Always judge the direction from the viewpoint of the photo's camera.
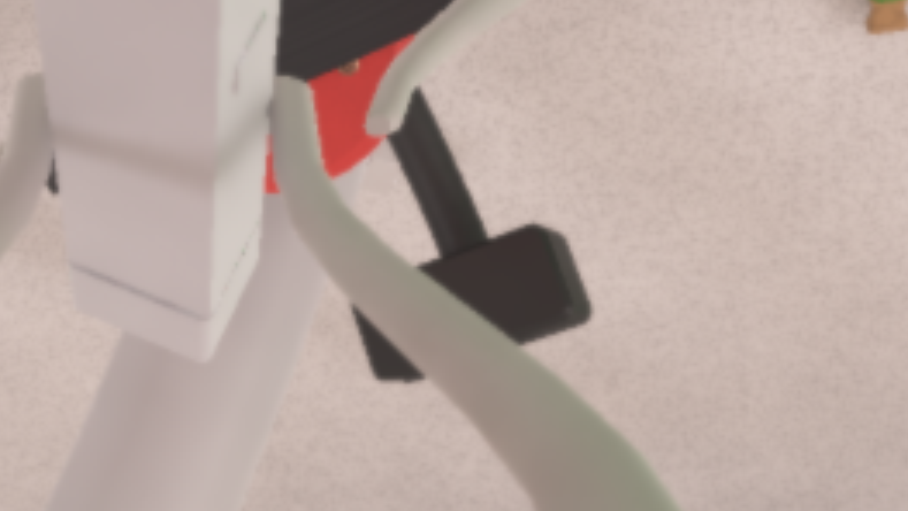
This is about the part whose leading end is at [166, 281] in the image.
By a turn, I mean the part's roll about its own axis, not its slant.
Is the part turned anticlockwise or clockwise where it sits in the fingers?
Clockwise
